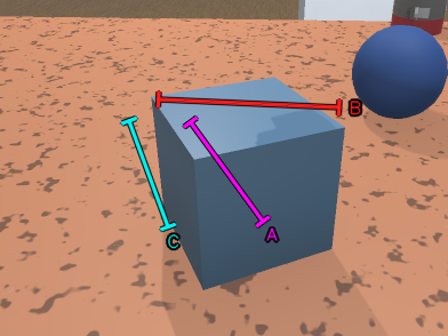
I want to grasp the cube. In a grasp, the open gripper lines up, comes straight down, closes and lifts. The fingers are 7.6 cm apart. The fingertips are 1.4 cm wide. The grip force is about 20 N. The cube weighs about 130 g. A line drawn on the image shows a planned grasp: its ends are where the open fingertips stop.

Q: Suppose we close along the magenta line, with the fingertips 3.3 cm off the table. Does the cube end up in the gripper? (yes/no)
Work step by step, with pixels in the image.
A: Open fingertips: (190, 122) and (262, 221)
Way in: clear.
The fingers overlap it by 1.9 cm from their tips.
Width at the pads: 5.2 cm
Once gripped, the pads press on it head-on.
Weight: about 130 g
Center of mass: (242, 173), 0.9 cm horizontally from the middle of where it's gripped
The pads can hold that.
Answer: yes
